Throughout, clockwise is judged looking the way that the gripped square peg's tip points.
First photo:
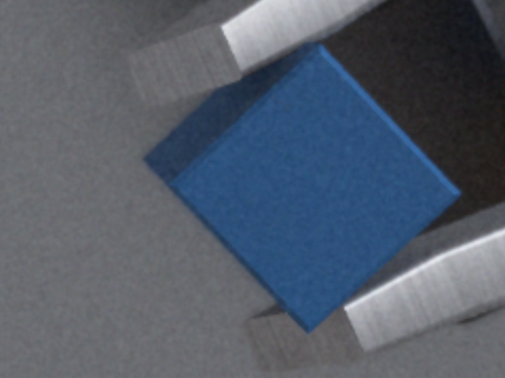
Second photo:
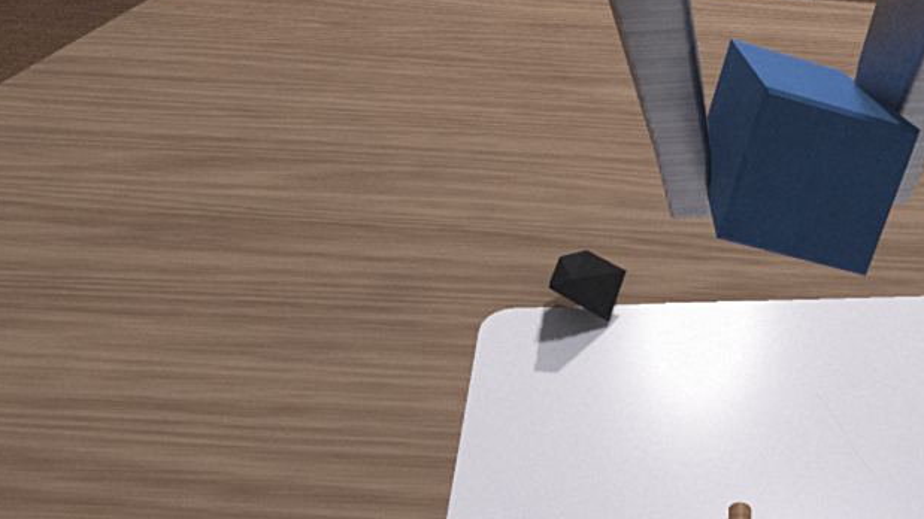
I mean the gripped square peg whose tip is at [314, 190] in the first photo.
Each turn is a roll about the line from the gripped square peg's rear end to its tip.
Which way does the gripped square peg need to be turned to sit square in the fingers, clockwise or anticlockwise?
anticlockwise
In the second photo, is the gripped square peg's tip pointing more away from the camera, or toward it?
away
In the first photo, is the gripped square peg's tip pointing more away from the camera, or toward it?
toward
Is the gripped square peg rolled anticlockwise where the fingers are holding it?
no
